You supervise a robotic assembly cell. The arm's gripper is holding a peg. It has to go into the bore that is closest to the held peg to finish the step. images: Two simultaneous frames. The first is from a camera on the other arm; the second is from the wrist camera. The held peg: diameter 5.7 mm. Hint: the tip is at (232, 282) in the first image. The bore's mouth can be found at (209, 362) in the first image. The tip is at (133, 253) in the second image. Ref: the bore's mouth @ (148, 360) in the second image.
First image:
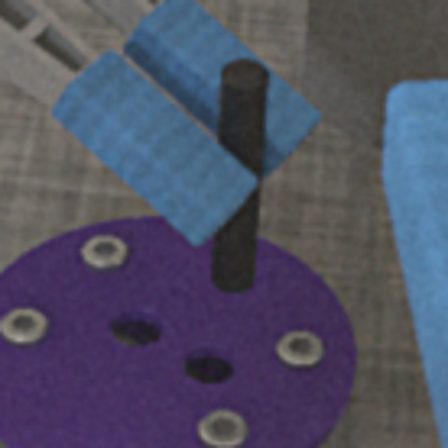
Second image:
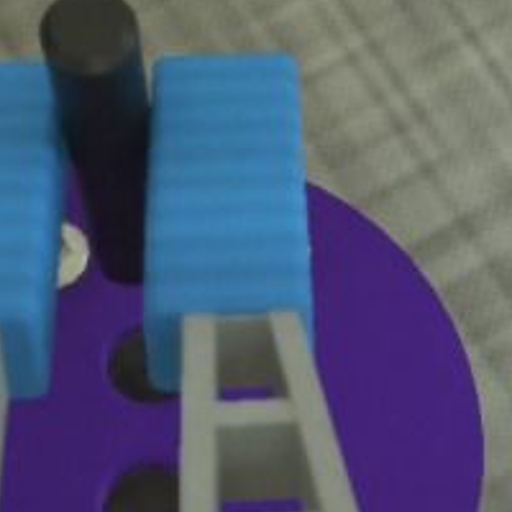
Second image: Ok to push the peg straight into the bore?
Not yet. Shift the peg 0.7 mm to the left and 2.7 mm nearer to the camera. Then guide it straight in.

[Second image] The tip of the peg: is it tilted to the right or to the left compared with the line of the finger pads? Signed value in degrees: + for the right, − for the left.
0
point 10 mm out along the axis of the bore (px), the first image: (212, 308)
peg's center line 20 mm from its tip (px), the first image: (239, 163)
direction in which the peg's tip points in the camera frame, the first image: [-0.03, 0.73, 0.68]
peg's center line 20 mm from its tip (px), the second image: (110, 136)
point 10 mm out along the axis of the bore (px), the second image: (139, 318)
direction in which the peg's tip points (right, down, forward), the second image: [-0.05, 0.41, 0.91]
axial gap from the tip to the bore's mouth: 16.2 mm
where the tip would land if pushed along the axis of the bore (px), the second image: (150, 328)
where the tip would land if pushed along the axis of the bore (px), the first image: (227, 371)
